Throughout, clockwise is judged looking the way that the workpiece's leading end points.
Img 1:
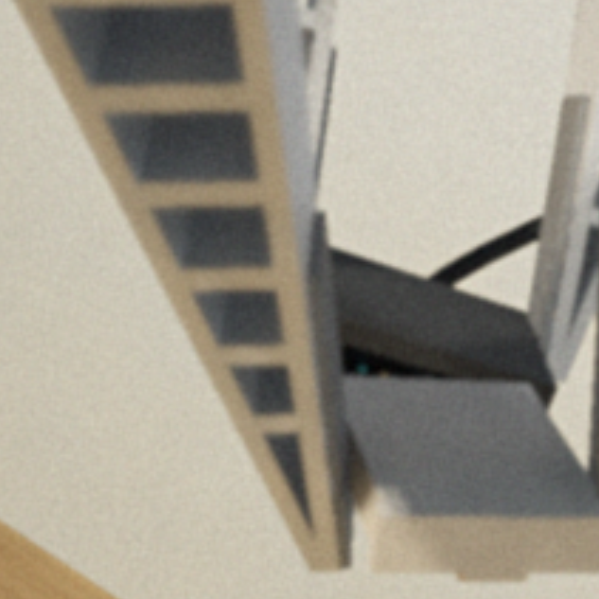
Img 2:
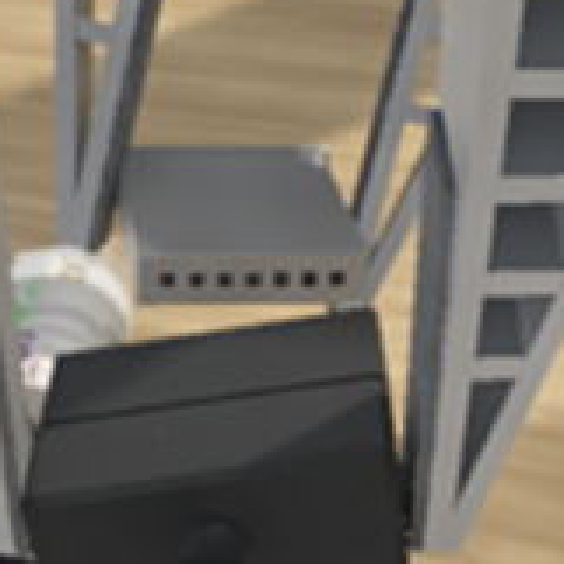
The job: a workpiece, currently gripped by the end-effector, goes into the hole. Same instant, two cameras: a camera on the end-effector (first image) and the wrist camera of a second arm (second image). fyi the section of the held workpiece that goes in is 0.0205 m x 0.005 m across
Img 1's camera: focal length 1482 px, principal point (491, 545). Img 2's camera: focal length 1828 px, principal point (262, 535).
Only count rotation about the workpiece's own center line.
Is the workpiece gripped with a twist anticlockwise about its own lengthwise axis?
no
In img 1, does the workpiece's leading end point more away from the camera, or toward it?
away
